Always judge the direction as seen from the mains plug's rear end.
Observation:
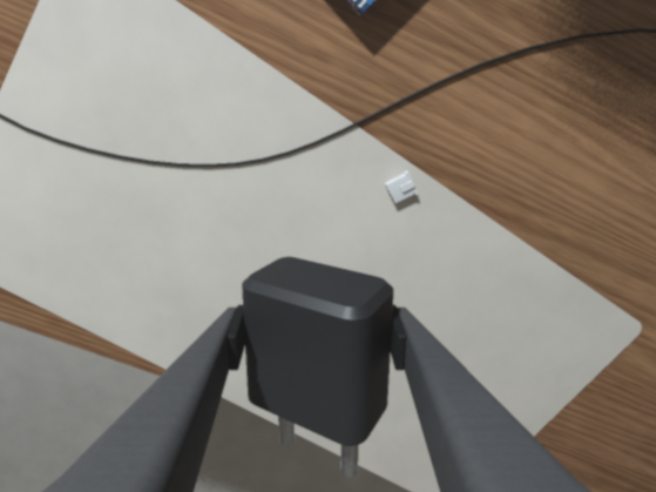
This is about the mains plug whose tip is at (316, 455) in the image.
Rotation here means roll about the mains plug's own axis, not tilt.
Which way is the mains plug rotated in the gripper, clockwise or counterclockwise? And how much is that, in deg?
30.9° clockwise
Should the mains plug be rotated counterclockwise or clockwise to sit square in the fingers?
Counterclockwise
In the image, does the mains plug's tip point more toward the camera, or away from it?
Away
